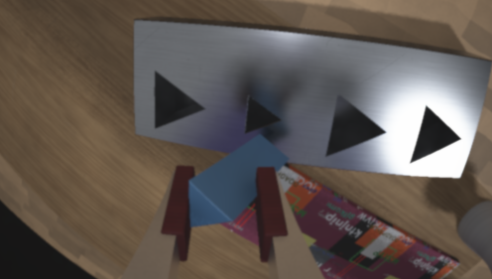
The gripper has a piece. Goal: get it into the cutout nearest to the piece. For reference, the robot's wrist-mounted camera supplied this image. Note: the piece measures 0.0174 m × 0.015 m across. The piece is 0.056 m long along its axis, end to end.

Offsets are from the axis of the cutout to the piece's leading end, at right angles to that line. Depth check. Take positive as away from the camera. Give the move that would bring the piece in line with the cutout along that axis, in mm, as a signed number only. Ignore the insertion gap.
-11.5
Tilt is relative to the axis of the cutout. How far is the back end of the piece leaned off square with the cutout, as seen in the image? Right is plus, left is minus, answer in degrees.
-15°
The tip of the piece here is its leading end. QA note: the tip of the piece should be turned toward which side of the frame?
Left
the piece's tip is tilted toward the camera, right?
no
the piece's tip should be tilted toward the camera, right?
yes
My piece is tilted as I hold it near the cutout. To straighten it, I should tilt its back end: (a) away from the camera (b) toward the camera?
a
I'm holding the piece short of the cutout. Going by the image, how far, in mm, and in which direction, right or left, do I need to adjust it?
9.8 mm, left
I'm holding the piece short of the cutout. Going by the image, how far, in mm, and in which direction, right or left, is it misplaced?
9.8 mm, right
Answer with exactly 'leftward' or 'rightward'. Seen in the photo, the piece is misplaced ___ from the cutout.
rightward
